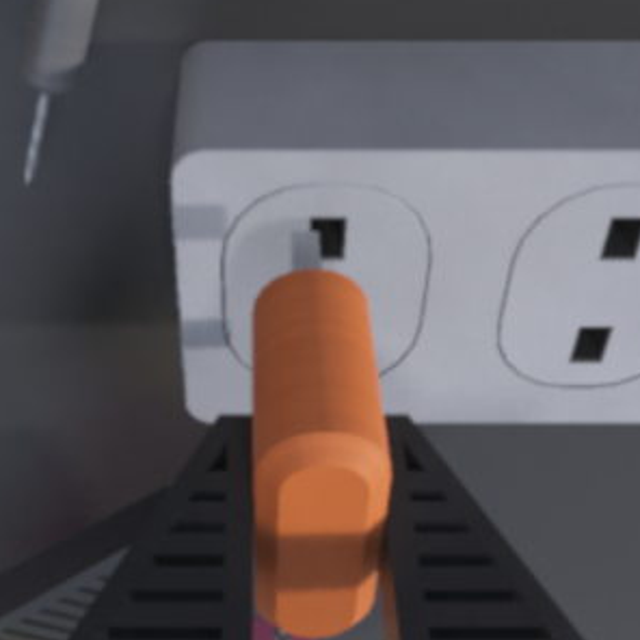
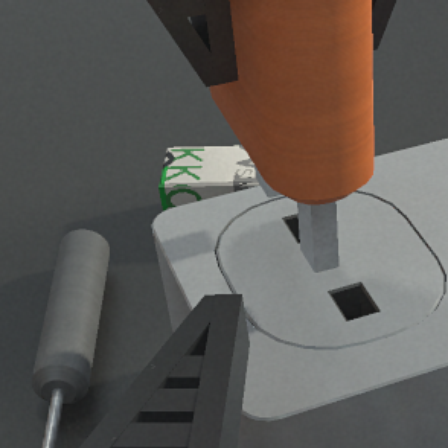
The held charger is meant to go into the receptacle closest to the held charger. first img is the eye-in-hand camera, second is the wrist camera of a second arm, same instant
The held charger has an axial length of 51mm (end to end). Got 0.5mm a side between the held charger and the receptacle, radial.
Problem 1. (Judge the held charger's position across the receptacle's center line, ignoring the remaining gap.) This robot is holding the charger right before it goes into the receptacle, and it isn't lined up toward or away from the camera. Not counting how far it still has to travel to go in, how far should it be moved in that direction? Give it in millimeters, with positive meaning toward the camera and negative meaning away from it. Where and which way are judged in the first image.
-4 mm
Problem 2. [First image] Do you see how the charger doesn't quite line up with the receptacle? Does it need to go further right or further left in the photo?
It needs to go further right.
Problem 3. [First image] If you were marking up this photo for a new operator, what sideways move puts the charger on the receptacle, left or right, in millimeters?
Right, 4 mm
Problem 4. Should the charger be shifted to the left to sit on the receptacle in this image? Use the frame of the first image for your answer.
No
